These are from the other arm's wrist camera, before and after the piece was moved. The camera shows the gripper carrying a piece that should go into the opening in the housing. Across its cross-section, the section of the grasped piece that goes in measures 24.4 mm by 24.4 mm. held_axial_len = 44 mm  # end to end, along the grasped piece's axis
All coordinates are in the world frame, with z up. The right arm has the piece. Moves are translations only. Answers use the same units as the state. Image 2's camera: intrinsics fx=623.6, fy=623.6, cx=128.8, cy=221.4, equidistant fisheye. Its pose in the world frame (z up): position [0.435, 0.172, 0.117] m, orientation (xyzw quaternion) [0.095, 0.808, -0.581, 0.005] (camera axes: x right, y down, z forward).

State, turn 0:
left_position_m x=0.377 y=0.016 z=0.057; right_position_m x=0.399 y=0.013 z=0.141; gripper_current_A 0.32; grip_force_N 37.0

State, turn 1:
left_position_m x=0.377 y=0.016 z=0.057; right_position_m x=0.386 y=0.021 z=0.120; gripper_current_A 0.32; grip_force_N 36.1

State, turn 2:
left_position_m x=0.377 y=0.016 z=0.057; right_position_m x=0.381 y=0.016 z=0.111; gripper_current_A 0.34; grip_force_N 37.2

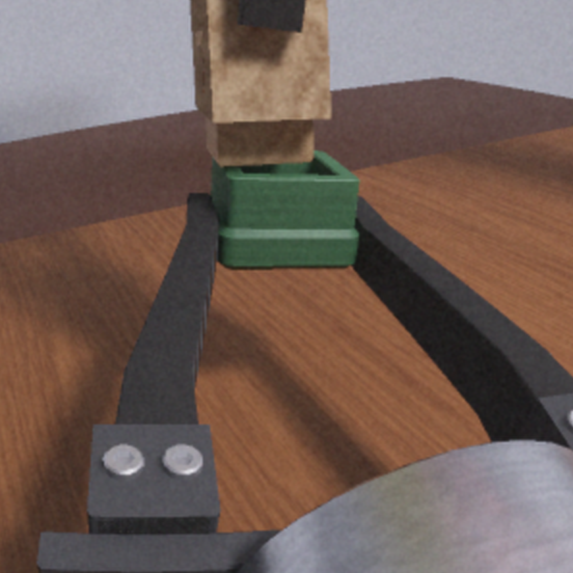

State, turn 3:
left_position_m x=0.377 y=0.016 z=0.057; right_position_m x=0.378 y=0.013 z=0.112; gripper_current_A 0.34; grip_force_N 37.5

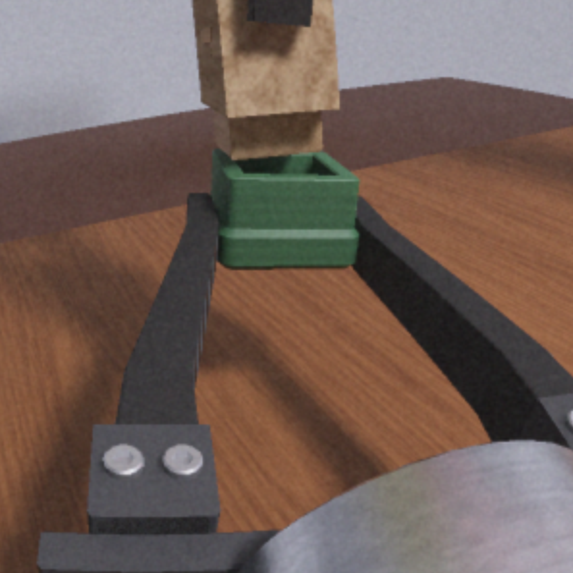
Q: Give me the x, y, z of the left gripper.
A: x=0.377 y=0.016 z=0.057

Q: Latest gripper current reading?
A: 0.34 A

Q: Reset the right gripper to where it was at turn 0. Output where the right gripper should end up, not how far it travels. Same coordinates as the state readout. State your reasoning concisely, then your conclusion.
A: Now at x=0.378 y=0.013 z=0.112
Move by x=0.021 y=0.000 z=0.029
x: 0.378 + 0.021 = 0.399
y: 0.013 + 0.000 = 0.013
z: 0.112 + 0.029 = 0.141
=> x=0.399 y=0.013 z=0.141
